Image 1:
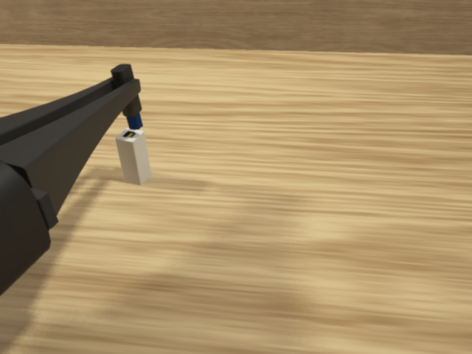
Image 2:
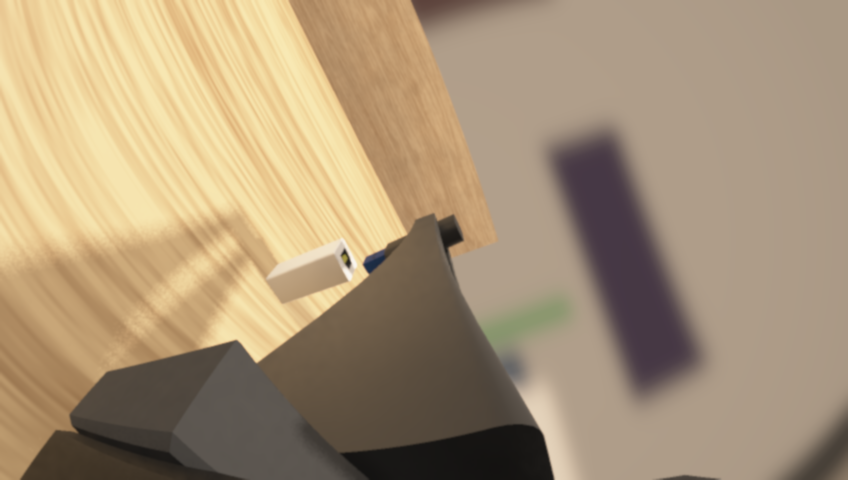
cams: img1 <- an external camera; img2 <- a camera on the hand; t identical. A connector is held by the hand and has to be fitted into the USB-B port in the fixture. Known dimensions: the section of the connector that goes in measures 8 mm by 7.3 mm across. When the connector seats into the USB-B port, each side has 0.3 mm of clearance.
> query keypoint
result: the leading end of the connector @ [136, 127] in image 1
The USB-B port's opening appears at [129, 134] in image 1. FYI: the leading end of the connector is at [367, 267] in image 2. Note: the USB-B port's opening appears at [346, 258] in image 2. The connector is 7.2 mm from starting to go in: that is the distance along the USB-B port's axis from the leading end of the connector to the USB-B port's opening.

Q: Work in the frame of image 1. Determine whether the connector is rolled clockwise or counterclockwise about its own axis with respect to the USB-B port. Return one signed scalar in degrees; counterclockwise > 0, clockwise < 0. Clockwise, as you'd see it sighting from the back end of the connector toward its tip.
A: -1
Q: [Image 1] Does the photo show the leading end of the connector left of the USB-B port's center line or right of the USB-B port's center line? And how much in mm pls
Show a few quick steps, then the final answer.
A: Tip at [136, 127], USB-B port at [129, 134]
Gap along the axis ≈ 7.2 mm
Pushed straight in, it lands at [138, 136]
Its miss has a component of 8.4 px right
Scale that way ≈ 1.4 px/mm
Offset = 8.4 / 1.4 = 6.0 mm
Final answer: right, 6.0 mm
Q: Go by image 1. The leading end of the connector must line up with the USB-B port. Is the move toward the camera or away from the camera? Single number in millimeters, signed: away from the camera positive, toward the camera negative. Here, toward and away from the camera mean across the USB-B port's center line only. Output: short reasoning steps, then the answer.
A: Image 1: tip at [136, 127], USB-B port at [129, 134]
Image 2: tip at [367, 267], USB-B port at [346, 258]
Let g be the gap along the axis, d the offset away from image 1's camera, and s the offset to the right in image 1
s ≈ 6.0 mm
In image 1 it looks 4.2 mm out along the axis: 0.87 g + 0.49 d - 0.01 s = 4.2
In image 2 it looks 6.9 mm across the axis (down is positive): -0.84 d + 0.54 s = 6.9
Solving: g = 7.4 mm, d = -4.4 mm
Final answer: 4.4
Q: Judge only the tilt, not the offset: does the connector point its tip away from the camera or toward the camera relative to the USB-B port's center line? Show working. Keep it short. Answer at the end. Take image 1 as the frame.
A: If it were straight, the connector would be seen about 61° from end-on
It's seen about 63° from end-on
Its back end leans 63 - 61 = 2° away from the camera, so its tip points toward the camera
Final answer: toward
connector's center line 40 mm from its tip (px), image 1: [122, 74]
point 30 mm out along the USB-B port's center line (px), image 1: [122, 97]
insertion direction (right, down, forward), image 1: [0.02, 0.81, 0.59]
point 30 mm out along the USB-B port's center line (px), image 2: [407, 236]
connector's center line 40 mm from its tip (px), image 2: [448, 231]
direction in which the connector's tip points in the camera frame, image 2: [-0.90, 0.40, 0.20]
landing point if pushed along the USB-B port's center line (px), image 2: [353, 272]
